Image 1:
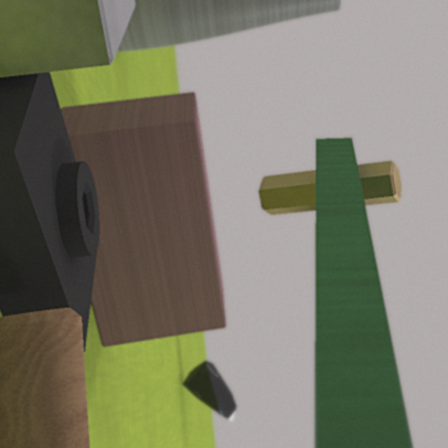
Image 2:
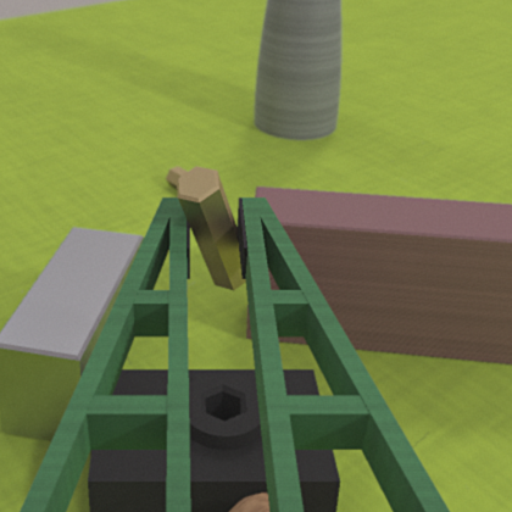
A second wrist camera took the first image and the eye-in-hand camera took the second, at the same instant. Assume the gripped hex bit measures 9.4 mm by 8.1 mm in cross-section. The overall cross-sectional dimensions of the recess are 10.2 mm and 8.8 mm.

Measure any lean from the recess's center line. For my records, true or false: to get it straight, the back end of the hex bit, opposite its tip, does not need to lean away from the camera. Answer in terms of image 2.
False
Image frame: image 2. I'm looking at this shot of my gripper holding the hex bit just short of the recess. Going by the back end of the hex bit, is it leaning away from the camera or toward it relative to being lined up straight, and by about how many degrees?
Toward the camera, 22°
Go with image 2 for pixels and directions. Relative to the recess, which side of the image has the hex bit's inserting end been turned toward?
Right
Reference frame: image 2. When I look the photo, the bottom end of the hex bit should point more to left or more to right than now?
left
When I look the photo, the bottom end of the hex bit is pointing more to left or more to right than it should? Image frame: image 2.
right
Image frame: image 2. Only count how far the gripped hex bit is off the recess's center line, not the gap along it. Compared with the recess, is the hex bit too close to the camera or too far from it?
Too close
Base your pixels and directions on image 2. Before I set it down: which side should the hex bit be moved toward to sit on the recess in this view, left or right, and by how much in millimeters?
Left, 1 millimeter
